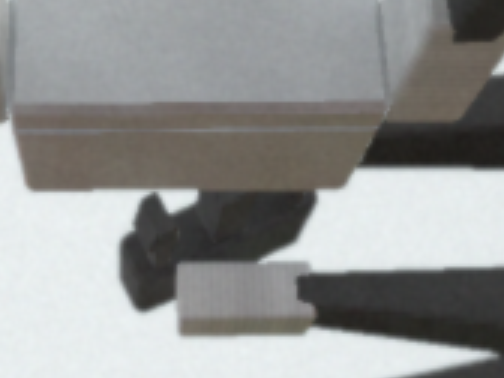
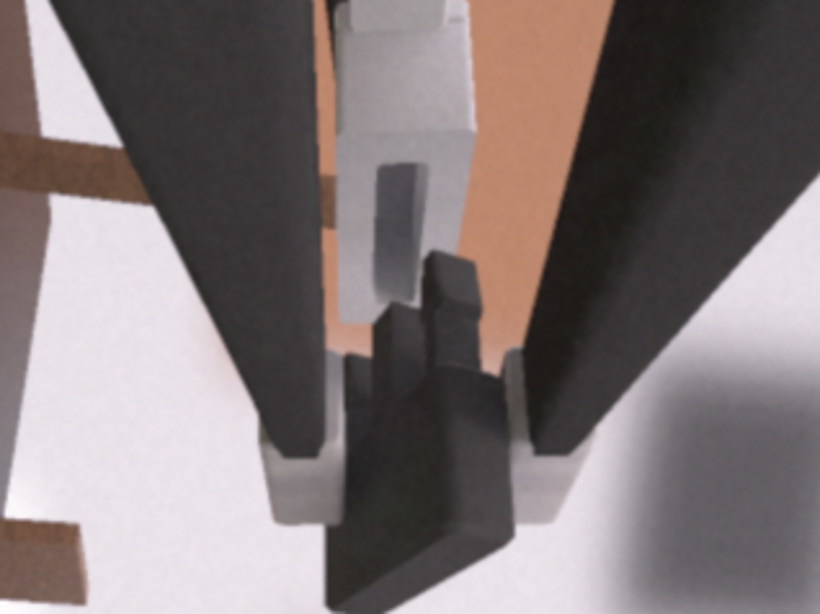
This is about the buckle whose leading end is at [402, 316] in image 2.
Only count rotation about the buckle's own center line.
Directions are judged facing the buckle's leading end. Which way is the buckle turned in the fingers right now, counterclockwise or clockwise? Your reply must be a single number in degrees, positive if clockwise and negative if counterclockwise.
-25.5
